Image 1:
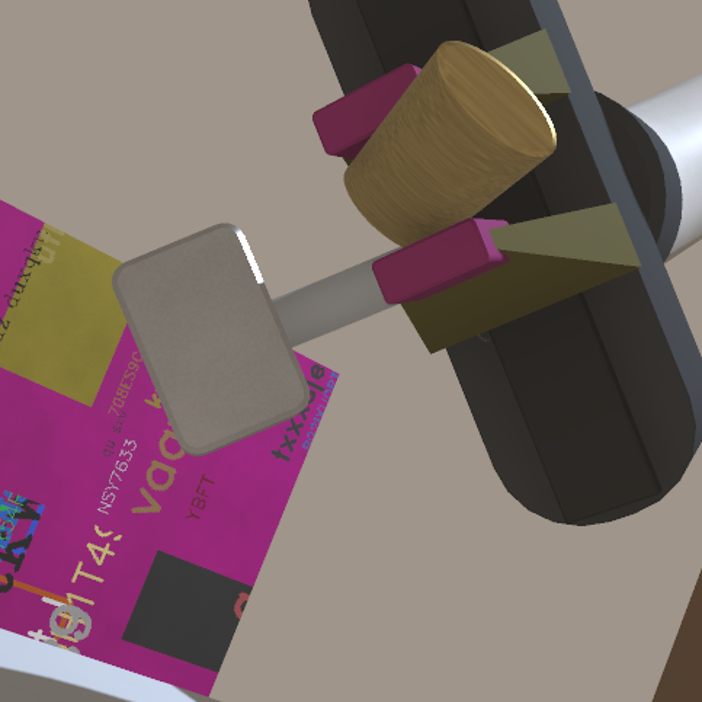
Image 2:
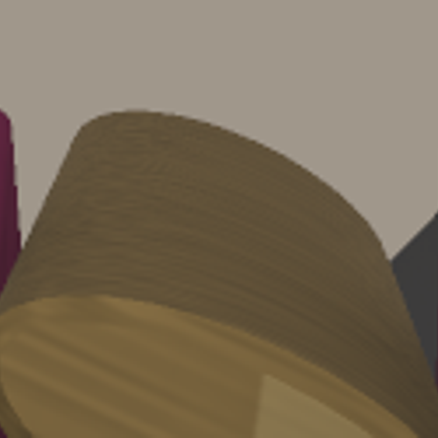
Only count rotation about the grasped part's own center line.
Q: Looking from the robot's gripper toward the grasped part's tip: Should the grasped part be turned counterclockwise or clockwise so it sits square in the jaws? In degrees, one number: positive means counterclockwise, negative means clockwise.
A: 26

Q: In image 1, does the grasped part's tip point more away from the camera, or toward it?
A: toward

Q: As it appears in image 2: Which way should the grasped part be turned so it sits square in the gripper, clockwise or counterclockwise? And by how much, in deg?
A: 26° counterclockwise

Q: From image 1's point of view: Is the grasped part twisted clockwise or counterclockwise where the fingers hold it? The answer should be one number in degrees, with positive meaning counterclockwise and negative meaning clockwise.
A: 26

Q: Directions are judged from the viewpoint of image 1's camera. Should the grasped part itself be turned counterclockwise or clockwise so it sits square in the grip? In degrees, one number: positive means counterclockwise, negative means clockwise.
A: -26
